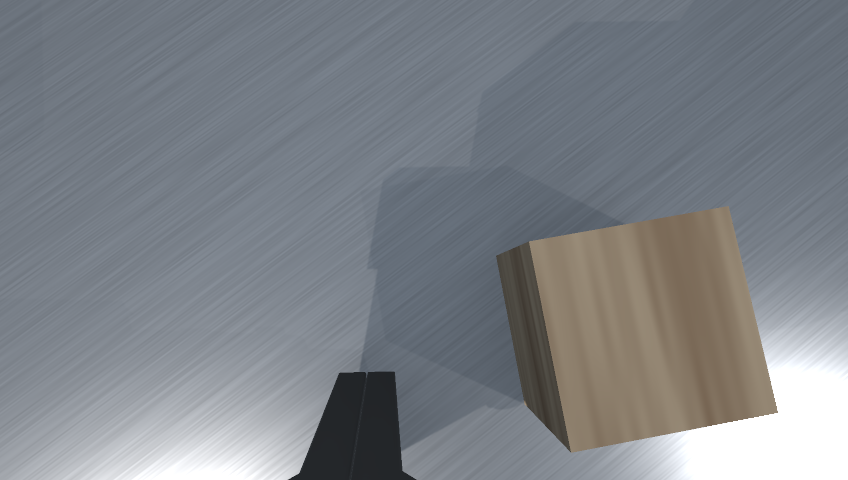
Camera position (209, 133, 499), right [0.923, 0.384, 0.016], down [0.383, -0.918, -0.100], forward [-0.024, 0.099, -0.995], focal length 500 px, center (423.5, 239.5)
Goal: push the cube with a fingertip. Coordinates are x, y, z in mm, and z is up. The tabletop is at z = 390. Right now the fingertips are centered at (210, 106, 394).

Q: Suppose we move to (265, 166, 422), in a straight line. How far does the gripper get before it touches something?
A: About 28 mm

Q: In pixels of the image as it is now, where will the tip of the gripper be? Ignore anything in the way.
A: (829, 232)

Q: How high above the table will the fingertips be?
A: 32 mm

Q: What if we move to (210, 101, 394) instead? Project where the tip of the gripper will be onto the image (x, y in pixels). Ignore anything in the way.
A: (357, 443)
